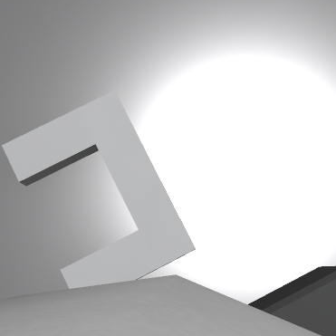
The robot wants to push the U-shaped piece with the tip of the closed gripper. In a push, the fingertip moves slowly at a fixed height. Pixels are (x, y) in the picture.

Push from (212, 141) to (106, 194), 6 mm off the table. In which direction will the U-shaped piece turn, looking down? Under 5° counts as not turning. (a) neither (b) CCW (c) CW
a
